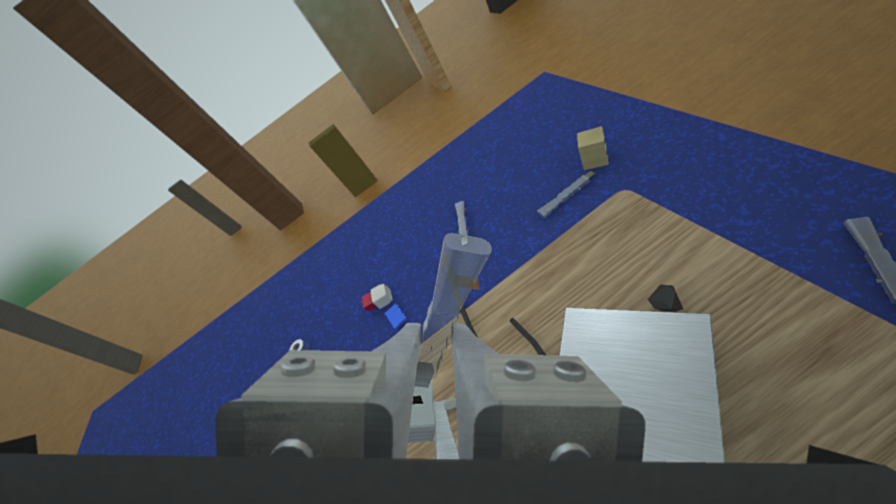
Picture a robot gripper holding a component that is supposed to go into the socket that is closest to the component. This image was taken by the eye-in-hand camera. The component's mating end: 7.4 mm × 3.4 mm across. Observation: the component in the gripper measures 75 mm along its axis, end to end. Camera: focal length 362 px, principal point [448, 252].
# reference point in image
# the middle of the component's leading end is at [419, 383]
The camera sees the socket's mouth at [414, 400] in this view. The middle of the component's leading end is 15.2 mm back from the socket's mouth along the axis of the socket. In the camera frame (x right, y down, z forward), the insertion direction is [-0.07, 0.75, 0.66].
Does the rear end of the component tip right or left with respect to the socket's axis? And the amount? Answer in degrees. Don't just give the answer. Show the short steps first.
Tip at [419, 383]
50 mm back along its center line: [447, 303]
If it were straight, that would be at [422, 302]
The difference has a component of 25.2 px right
At about 3.14 px/mm, that's 25.2 / 3.14 = 8.0 mm
Its rear end leans asin(8.0 / 50) = 9° that way, so its tip points left
Final answer: Right, 9°
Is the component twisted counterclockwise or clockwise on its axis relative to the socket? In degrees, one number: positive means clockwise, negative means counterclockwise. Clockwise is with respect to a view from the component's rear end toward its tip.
5
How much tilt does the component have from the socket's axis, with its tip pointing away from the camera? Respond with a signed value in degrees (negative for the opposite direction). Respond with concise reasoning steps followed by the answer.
Tip at [419, 383]
50 mm back along its center line: [447, 303]
If it were straight, that would be at [422, 302]
The difference has a component of 0.2 px farther from the camera
At about 2.4 px/mm, that's 0.2 / 2.4 = 0.1 mm
Its rear end leans asin(0.1 / 50) = 0° that way
Final answer: 0
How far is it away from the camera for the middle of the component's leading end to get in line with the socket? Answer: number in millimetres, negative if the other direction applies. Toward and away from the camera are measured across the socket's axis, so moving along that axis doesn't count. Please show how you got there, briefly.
Tip at [419, 383], socket at [414, 400]
Gap along the axis ≈ 15.2 mm
Pushed straight in, it lands at [418, 401]
Its miss has a component of 1.1 px closer to the camera
Scale that way ≈ 2.22 px/mm
Offset = 1.1 / 2.22 = 0.5 mm
Final answer: 0.5
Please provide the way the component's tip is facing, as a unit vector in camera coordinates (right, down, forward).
[-0.23, 0.74, 0.63]
